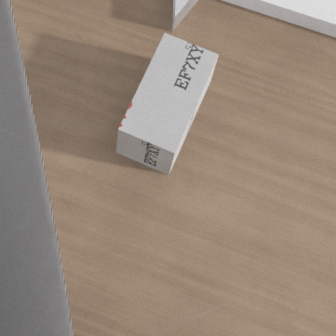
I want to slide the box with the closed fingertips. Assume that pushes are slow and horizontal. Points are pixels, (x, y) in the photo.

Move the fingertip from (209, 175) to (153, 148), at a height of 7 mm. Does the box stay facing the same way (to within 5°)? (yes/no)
no
